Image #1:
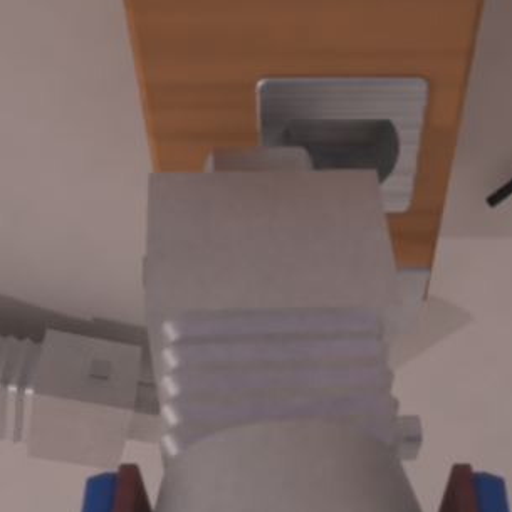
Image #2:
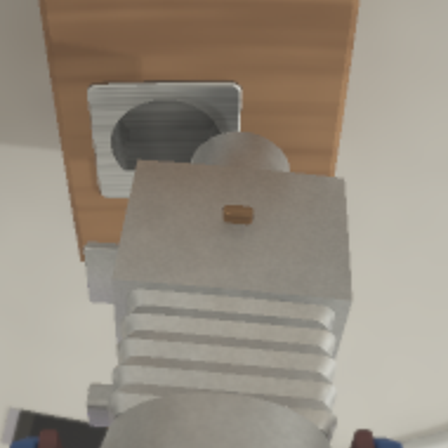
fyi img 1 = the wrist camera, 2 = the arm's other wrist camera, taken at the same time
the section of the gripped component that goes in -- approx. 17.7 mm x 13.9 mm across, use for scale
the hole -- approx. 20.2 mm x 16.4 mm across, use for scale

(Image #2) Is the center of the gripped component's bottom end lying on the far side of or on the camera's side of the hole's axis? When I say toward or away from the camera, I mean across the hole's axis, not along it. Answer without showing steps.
Far side
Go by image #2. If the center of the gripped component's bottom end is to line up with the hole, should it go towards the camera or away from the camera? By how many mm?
0.7 mm towards
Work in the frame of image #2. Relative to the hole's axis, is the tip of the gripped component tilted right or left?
Right
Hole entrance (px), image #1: (339, 152)
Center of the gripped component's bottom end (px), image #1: (258, 172)
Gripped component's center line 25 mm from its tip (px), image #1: (267, 286)
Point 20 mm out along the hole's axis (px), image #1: (342, 236)
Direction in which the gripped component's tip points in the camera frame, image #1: [-0.08, -0.84, 0.54]
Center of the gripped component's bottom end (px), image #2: (240, 169)
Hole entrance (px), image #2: (166, 144)
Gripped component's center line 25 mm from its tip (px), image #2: (232, 269)
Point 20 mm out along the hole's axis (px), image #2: (161, 218)
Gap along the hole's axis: 6.1 mm
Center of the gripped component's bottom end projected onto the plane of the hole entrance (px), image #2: (239, 148)
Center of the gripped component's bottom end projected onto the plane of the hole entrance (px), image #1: (259, 148)
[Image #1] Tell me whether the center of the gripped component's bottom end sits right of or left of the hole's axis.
Left
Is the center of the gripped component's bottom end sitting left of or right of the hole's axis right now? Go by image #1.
Left
